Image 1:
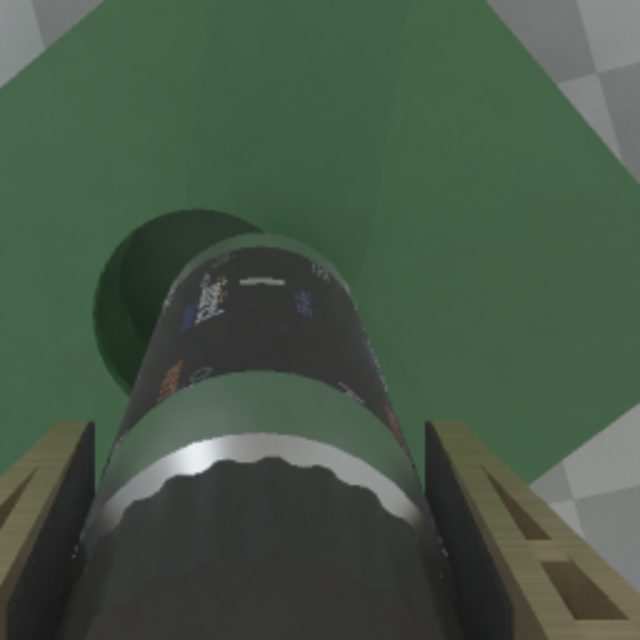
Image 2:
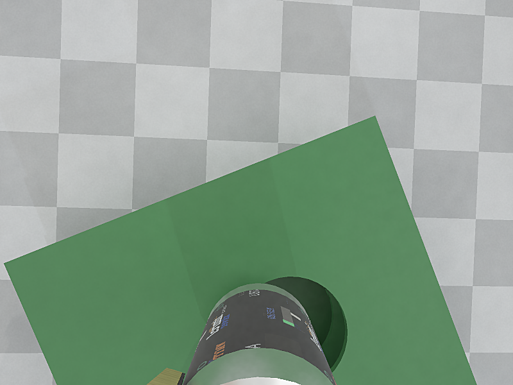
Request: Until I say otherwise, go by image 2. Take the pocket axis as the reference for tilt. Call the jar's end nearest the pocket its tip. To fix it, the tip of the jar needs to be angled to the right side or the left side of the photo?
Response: It needs to be angled to the left side.
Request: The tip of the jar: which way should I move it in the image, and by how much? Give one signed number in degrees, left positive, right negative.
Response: 4°
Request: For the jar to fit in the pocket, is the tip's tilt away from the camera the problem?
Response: Yes
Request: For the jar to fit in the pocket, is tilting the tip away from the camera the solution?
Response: No
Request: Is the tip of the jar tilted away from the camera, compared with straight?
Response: Yes
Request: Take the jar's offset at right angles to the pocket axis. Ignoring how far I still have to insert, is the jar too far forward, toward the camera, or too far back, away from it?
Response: It's too far forward.
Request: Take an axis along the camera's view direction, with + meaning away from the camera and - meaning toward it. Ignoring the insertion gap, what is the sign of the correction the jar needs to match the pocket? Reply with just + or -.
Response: +
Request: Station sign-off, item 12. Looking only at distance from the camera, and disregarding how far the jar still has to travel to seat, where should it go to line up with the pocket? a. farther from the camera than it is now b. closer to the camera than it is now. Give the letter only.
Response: a
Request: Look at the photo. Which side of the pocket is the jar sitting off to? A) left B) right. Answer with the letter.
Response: A
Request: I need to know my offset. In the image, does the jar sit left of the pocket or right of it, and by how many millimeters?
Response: Left of it, 9.8 mm
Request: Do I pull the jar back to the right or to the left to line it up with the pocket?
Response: right
